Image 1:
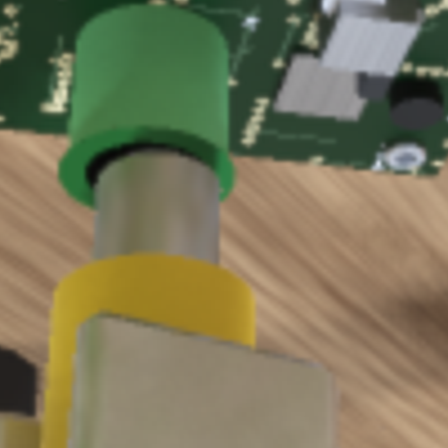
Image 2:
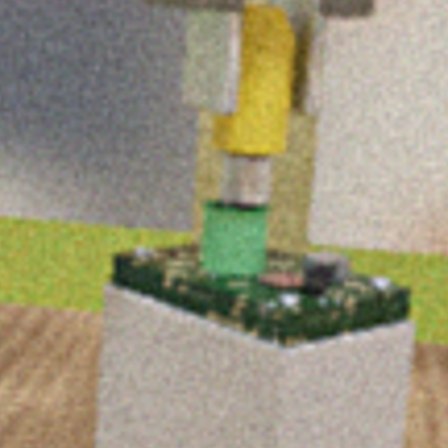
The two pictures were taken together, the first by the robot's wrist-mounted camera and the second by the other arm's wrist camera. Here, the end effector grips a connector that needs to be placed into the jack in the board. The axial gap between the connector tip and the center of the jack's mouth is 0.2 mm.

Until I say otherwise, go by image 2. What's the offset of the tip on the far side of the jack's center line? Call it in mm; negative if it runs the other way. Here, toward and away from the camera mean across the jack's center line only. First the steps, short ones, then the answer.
Image 2: tip at [243, 205], jack at [236, 206]
Image 1: tip at [159, 171], jack at [147, 175]
Let g be the gap along the axis, d the offset away from image 2's camera, and s the offset to the right in image 2
s ≈ 1.6 mm
In image 2 it looks 0.2 mm out along the axis: 0.98 g + 0.18 d = 0.2
In image 1 it looks 1.2 mm across the axis (right is positive): -0.62 d + 0.79 s = 1.2
Solving: g = 0.2 mm, d = 0.1 mm
Answer: +0.1
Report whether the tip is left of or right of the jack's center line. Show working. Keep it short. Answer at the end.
Tip at [243, 205], jack at [236, 206]
Gap along the axis ≈ 0.2 mm
Pushed straight in, it lands at [243, 206]
Its miss has a component of 6.8 px right
Scale that way ≈ 4.19 px/mm
Offset = 6.8 / 4.19 = 1.6 mm
Answer: right
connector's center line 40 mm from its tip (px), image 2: [256, 38]
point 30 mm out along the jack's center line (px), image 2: [245, 81]
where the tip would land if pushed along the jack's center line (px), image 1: [159, 169]
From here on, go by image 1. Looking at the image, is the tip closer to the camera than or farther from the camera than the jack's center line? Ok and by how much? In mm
closer, 1.1 mm
